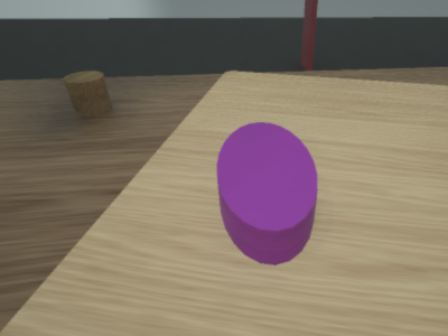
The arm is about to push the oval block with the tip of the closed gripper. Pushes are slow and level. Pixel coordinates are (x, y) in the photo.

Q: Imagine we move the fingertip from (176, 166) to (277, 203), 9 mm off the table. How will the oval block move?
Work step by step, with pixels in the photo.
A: In the photo, it goes mostly right.
The center of mass is at (265, 179).
The push's line passes below the center of mass.
Pushing right, below the center of mass, turns it counterclockwise.
Answer: It slides, and turns counterclockwise by about 30° (seen from above).
